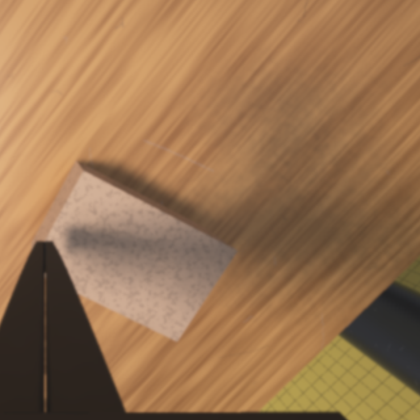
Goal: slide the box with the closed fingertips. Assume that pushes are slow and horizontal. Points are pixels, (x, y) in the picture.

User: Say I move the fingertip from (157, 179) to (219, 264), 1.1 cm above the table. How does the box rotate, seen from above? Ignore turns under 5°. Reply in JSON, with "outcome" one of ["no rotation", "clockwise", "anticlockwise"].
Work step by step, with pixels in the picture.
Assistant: In the picture, it goes mostly down.
The center of mass is at (123, 246). Projected to the push's height, it's at (120, 240).
The push's line passes right of the center of mass.
Pushing down, right of the center of mass, turns it clockwise.
Answer: {"outcome": "clockwise"}
